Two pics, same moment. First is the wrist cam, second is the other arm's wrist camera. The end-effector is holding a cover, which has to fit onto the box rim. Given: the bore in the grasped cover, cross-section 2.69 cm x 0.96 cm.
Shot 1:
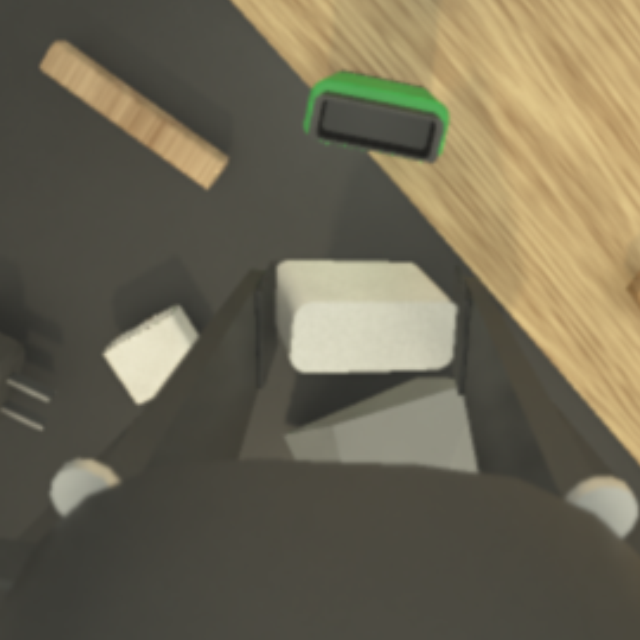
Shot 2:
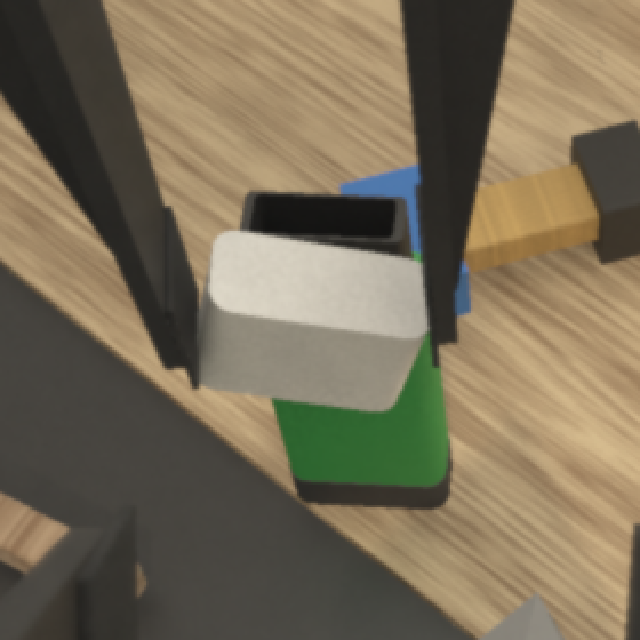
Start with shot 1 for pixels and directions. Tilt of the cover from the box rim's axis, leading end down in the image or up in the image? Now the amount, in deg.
up, 4°

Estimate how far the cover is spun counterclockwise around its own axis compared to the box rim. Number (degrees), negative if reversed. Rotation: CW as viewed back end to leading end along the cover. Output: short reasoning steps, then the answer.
Across its leading end, its midline runs from [271, 291] to [417, 292]
Matched to the box rim, that would run from [272, 285] to [416, 298]
So it's rolled about 5° counterclockwise
=> 5

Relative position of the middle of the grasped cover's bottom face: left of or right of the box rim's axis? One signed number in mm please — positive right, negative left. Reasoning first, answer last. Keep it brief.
Leading end at [346, 292], box rim at [376, 129]
Gap along the axis ≈ 6.5 mm
Pushed straight on, it lands at [348, 282]
Its miss has a component of 31.4 px left
Scale that way ≈ 4.92 px/mm
Offset = 31.4 / 4.92 = 6.4 mm
=> -6.4

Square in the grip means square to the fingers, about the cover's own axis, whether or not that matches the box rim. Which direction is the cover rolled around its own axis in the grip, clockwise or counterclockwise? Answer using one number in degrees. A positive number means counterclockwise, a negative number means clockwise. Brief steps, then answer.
Across its leading end, its midline runs from [271, 291] to [417, 292]
Square in the fingers, that would run from [271, 298] to [418, 286]
So it's rolled about 5° clockwise
=> -5

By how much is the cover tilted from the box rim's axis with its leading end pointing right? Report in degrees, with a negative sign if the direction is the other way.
-17

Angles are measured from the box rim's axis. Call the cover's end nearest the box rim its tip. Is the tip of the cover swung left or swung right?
It's swung left.

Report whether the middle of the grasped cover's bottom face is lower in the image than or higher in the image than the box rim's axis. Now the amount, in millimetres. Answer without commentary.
lower, 31.9 mm

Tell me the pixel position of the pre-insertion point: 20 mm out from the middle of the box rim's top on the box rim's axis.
[375, 141]

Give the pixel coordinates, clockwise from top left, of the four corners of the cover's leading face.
[274, 259], [422, 262], [413, 322], [269, 322]

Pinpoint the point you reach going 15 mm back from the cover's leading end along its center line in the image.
[367, 322]

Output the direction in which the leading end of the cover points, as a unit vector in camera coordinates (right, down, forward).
[-0.35, -0.36, 0.87]

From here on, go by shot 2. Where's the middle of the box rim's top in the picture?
[323, 216]

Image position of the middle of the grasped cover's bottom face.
[296, 363]

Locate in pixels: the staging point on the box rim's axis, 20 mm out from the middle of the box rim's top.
[307, 132]

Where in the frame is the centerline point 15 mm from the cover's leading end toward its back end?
[314, 309]

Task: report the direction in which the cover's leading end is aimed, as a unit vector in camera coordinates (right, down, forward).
[-0.29, 0.40, 0.87]

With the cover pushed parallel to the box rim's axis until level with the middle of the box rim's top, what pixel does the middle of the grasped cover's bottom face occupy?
[302, 386]

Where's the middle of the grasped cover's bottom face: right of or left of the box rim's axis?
left

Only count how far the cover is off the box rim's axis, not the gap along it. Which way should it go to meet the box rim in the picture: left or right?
Right
